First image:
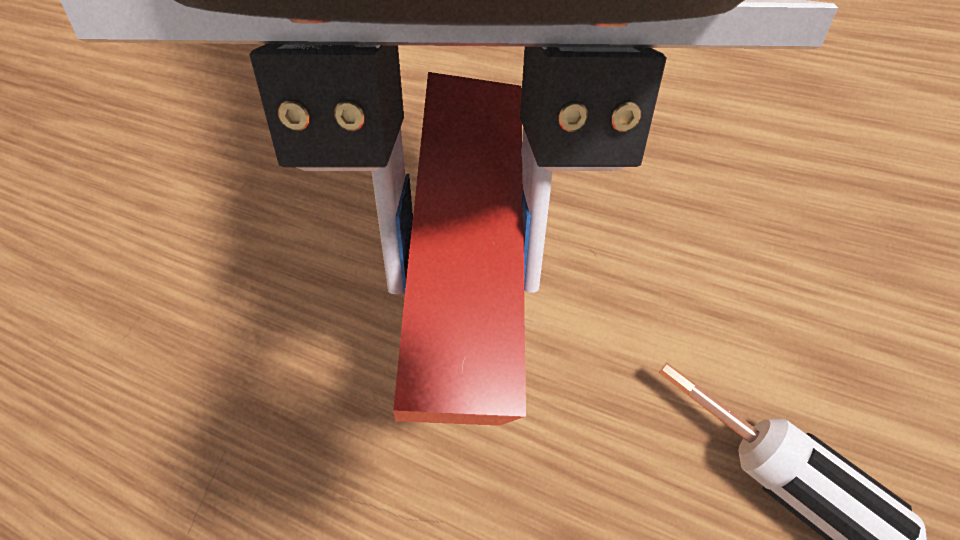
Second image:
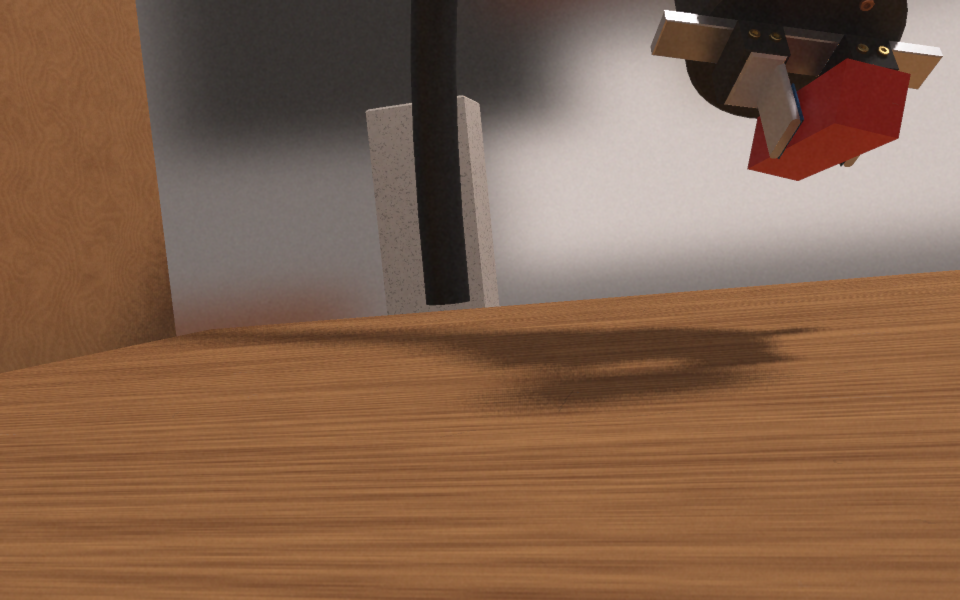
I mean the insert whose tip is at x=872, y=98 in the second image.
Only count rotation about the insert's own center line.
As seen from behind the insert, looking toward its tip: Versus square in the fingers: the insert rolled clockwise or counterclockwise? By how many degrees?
Counterclockwise, 7 degrees

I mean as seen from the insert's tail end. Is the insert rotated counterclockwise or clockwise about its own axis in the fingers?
Counterclockwise
